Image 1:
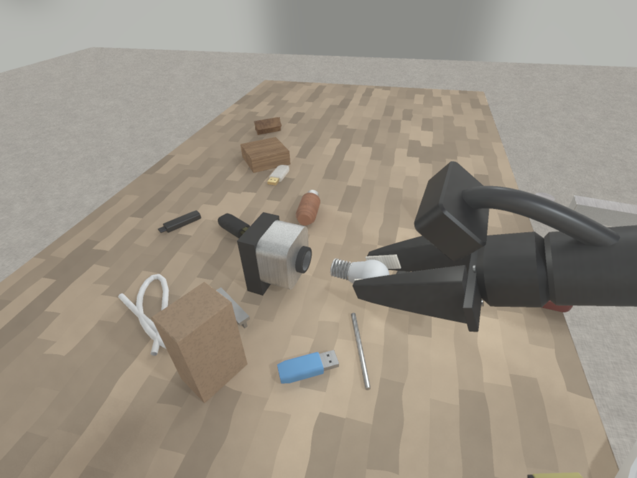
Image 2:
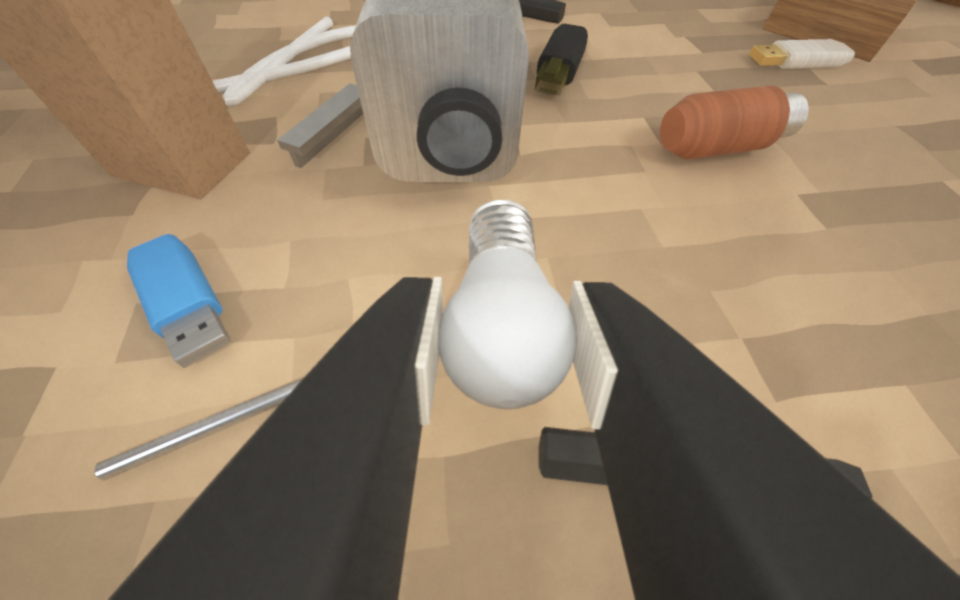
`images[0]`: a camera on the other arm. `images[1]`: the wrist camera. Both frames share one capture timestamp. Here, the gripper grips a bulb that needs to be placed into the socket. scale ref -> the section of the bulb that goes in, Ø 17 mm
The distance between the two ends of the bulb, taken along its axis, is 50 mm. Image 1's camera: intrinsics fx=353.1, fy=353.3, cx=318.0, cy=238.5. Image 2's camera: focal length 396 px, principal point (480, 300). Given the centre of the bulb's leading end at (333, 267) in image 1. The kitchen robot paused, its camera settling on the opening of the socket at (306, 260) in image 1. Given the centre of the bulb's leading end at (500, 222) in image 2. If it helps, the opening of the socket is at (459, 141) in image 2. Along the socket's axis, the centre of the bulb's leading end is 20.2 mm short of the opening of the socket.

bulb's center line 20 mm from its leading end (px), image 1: (354, 272)
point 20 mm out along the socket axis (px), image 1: (328, 266)
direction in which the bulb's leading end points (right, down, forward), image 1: [-0.92, -0.21, 0.32]
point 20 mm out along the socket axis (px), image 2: (458, 190)
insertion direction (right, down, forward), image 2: [-0.02, -0.82, 0.57]
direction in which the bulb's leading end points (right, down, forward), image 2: [0.00, -0.81, 0.58]
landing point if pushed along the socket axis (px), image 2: (497, 173)
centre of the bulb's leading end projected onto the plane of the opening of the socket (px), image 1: (312, 261)
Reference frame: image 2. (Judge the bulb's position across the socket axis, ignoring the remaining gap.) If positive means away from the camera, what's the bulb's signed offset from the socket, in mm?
+11.0 mm
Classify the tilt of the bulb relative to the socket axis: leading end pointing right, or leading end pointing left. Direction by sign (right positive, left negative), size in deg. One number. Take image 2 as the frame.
1
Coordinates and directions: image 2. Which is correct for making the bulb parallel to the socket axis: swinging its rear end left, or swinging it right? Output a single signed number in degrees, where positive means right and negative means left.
1
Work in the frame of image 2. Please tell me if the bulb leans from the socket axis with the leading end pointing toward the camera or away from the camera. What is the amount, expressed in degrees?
1° away
